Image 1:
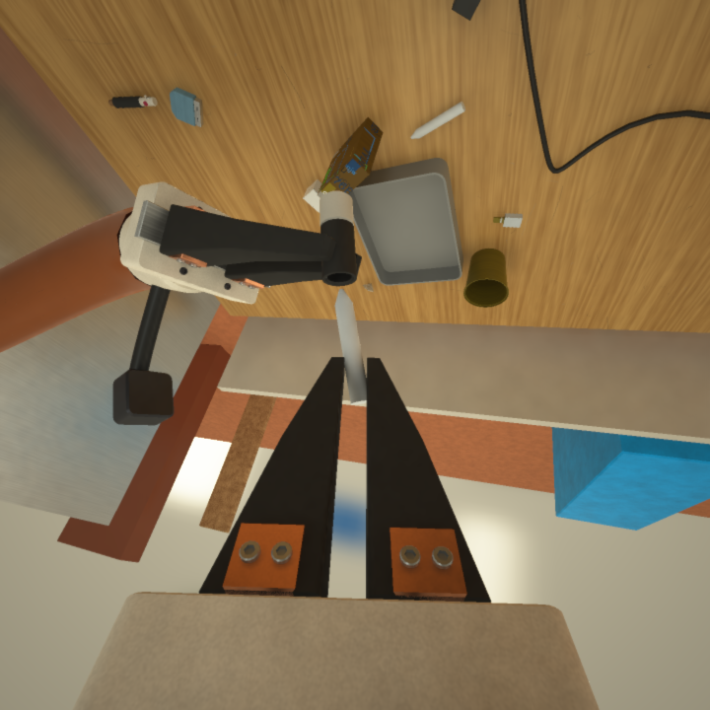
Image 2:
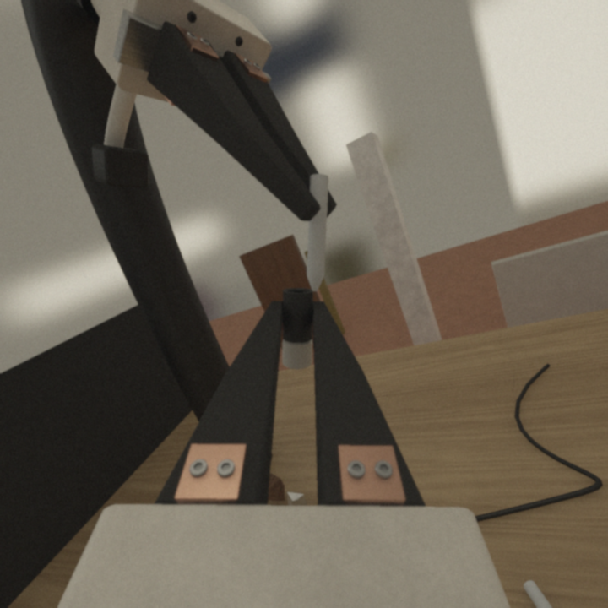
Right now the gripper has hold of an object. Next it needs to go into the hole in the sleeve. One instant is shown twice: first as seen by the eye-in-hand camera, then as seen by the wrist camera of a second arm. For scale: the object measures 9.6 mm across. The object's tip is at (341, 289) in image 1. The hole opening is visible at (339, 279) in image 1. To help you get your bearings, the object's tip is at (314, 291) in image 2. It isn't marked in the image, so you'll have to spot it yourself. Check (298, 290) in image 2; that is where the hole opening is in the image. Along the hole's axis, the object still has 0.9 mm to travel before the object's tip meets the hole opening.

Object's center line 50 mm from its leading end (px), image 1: (356, 380)
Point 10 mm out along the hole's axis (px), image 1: (340, 297)
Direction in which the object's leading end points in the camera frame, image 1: [-0.16, -0.95, 0.27]
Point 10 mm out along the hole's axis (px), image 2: (298, 273)
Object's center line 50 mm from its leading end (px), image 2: (318, 198)
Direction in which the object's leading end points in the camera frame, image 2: [-0.04, 0.99, 0.10]
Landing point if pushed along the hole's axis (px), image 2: (314, 292)
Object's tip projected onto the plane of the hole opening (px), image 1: (341, 288)
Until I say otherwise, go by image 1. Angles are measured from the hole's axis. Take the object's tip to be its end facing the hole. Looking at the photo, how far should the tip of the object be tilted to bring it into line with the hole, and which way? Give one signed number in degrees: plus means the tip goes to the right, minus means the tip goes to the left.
6°
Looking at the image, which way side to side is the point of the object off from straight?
Left
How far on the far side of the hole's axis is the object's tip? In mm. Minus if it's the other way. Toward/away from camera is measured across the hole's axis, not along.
11.3
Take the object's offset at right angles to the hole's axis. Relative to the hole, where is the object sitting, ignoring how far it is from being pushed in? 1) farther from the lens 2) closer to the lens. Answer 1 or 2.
1
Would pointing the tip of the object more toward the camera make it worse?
No
